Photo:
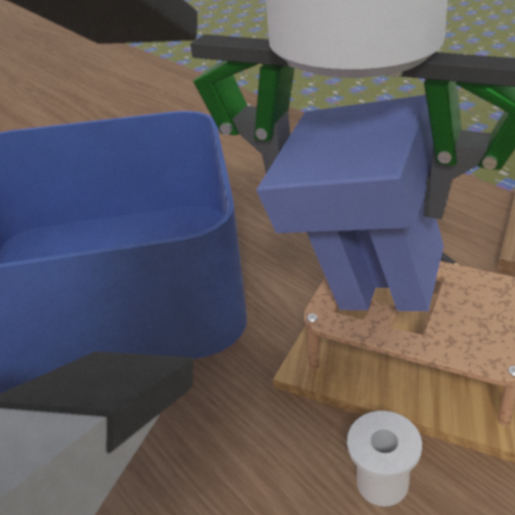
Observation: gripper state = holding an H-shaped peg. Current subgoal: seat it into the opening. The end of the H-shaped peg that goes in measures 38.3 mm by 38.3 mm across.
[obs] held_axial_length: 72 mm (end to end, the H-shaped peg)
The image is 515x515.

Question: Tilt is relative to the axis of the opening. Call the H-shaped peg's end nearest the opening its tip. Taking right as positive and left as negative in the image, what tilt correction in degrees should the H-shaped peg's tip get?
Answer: -16°
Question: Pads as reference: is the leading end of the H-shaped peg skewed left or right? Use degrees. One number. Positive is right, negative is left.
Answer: 15
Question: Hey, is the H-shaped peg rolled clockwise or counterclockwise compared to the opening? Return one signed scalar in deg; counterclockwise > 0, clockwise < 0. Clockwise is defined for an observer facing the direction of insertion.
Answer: 3
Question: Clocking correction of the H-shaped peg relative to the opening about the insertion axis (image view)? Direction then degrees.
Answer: CW 3 deg
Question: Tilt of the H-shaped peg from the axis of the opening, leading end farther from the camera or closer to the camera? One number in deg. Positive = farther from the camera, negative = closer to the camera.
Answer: 5
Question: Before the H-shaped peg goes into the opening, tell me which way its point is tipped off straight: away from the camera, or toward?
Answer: Away
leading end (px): (393, 278)
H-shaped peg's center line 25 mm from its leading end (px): (378, 235)
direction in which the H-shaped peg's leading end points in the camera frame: [0.32, 0.78, 0.53]
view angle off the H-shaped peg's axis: 48°
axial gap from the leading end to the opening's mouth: 8 mm
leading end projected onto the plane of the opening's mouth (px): (392, 293)
